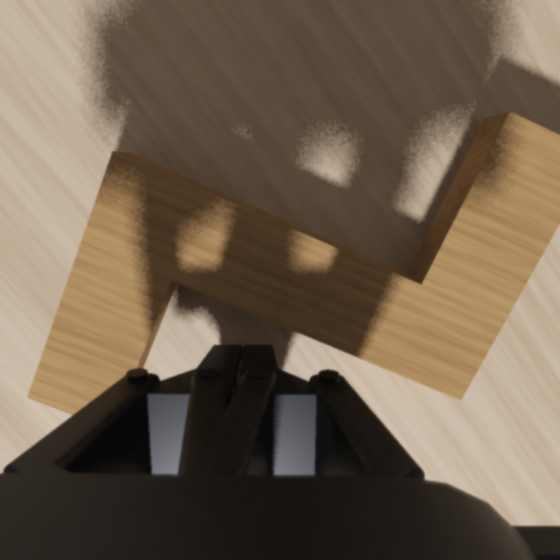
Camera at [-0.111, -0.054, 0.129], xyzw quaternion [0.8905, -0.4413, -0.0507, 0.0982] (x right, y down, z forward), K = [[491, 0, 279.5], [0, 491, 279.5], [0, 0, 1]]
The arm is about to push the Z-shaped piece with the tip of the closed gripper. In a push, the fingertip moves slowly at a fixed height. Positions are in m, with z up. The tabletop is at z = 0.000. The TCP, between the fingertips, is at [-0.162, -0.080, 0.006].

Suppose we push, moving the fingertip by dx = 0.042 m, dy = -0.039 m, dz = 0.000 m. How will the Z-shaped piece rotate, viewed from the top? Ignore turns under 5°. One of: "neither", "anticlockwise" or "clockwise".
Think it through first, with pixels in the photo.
The push goes from [243, 382] to [455, 350].
In the photo, it goes mostly right.
The center of mass is at [295, 276].
The push's line passes below the center of mass.
Pushing right, below the center of mass, turns it counterclockwise.
Answer: anticlockwise

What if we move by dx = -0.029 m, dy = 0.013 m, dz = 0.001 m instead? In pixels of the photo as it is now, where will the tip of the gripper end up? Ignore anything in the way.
[142, 433]

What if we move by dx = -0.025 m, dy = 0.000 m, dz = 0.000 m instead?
[190, 448]

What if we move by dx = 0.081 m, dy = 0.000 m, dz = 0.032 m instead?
[503, 118]

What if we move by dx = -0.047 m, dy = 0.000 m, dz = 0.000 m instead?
[146, 503]
